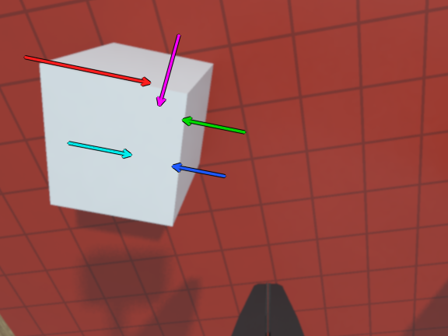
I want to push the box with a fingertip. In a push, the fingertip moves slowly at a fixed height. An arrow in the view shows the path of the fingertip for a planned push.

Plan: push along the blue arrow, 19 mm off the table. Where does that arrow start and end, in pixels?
From (224, 176) to (173, 166)

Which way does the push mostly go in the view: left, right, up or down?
left

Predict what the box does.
It slides, and turns clockwise by about 30° (seen from above).
